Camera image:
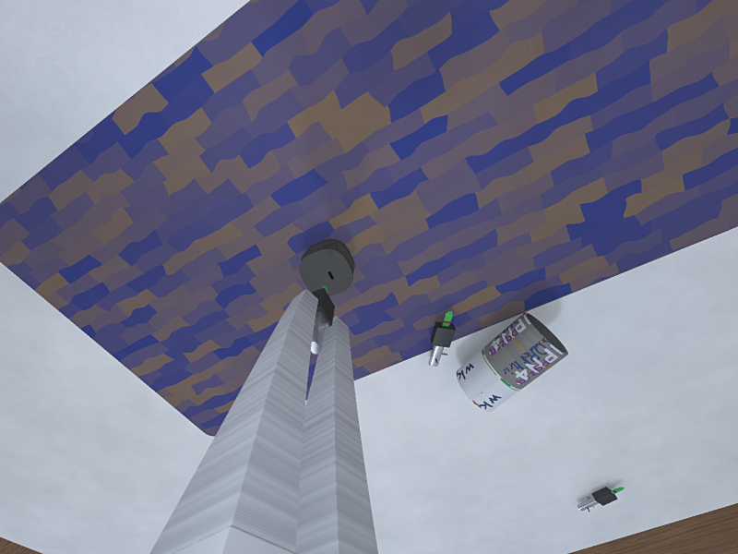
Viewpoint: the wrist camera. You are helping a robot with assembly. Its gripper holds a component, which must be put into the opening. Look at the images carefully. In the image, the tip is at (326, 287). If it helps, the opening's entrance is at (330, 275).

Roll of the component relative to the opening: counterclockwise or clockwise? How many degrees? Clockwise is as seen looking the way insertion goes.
Unclear from this view: probably between 6 deg clockwise and 28 deg counterclockwise. I'd look again from closer, or from another side.
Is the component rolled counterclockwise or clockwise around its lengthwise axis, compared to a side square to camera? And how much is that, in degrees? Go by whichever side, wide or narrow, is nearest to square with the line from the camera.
Can't tell exactly from this view: somewhere between 29 deg counterclockwise and 63 deg counterclockwise. I'd look again from closer, or from another side.
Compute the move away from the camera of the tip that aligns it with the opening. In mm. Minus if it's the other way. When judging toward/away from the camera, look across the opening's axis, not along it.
1.3
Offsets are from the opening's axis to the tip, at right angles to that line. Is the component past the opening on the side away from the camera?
No
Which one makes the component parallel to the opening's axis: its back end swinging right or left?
Left
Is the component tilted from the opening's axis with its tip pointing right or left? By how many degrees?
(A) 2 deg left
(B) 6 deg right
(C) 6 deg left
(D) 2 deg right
A
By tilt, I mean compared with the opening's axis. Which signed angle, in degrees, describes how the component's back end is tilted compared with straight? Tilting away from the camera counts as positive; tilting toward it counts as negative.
+2°
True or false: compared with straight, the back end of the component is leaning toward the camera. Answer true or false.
false
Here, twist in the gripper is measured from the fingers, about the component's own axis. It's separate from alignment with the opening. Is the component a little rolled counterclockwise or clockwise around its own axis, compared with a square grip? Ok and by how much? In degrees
Unclear from this view: somewhere between 25 deg clockwise and 9 deg counterclockwise. A closer look or another angle would help.
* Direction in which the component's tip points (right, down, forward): [-0.01, -0.51, 0.86]
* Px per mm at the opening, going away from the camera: 1.6
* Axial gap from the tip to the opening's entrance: 15.8 mm
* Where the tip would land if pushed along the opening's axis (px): (329, 273)
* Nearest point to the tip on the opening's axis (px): (327, 289)
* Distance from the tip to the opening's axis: 1.6 mm
